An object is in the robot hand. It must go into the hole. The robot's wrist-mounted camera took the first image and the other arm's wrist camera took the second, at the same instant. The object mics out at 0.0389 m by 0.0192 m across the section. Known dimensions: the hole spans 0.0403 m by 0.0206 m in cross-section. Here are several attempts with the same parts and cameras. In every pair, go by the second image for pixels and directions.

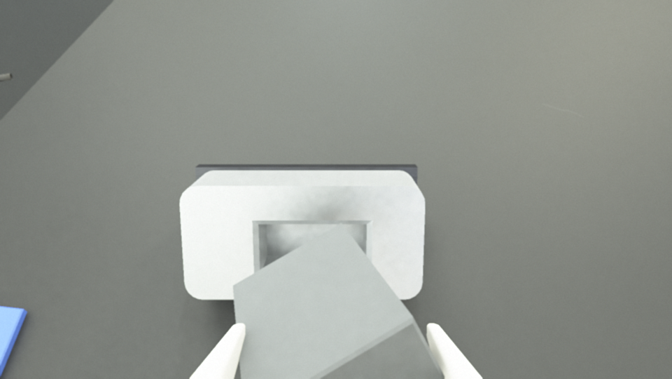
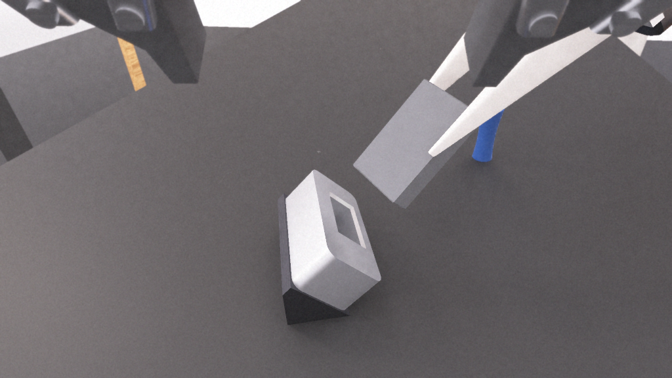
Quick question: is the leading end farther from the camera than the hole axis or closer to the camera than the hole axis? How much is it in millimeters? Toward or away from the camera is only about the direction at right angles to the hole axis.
closer, 3.2 mm
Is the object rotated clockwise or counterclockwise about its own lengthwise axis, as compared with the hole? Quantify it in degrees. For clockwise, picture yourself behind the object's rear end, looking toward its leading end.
counterclockwise, 27.8°
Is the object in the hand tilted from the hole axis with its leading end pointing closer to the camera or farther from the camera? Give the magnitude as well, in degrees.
closer, 10.2°
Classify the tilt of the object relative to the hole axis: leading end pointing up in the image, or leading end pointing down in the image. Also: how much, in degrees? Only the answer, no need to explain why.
down, 6.1°
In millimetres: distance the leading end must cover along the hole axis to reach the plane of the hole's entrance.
31.6 mm

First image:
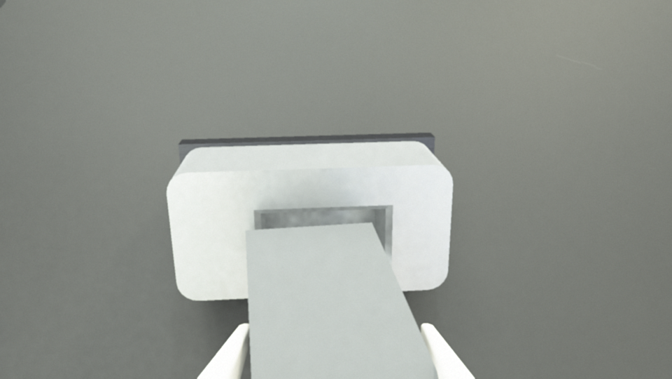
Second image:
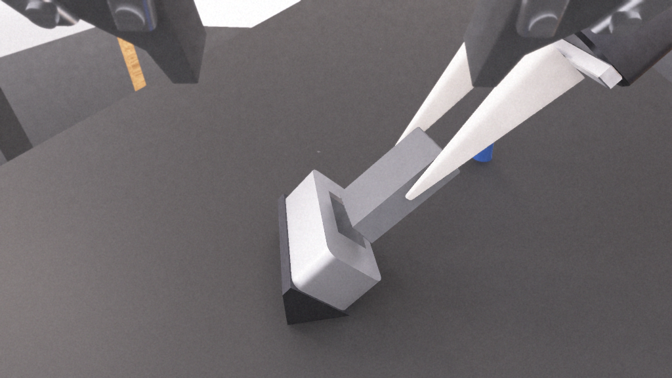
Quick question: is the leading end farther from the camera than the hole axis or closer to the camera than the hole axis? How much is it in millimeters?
closer, 4.0 mm
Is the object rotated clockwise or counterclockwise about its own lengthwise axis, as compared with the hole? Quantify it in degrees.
clockwise, 0.9°
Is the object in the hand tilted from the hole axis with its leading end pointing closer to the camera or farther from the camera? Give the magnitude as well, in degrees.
closer, 8.1°
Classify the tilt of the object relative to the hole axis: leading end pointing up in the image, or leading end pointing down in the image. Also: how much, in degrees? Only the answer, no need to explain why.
up, 3.2°
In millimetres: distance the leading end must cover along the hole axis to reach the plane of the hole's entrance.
5.8 mm

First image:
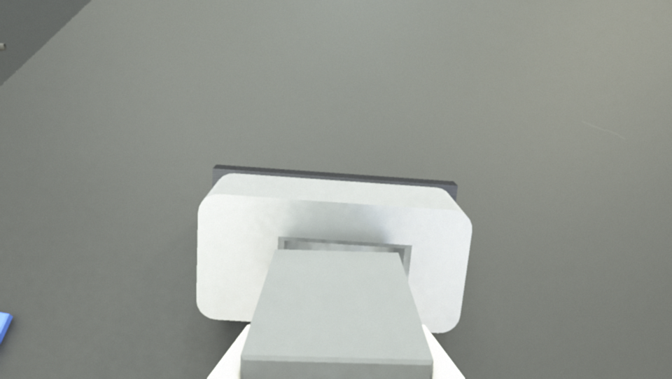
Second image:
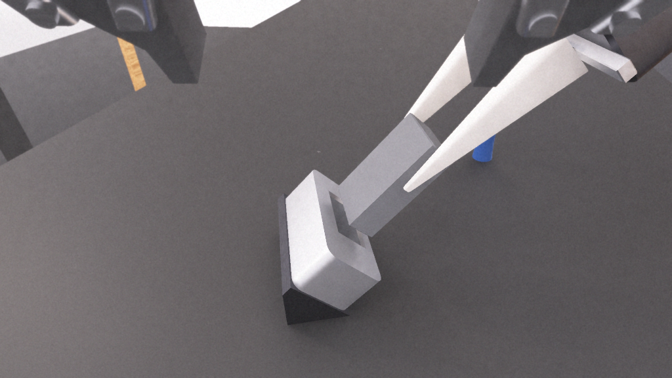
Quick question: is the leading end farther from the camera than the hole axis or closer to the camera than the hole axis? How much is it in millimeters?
closer, 3.3 mm
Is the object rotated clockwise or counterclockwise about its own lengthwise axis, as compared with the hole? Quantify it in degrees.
counterclockwise, 2.7°
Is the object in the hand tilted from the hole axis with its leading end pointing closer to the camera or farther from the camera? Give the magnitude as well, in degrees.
farther, 2.1°
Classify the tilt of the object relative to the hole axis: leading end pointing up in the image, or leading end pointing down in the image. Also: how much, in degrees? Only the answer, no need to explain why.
down, 0.8°
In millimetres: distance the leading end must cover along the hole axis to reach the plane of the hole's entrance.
8.1 mm
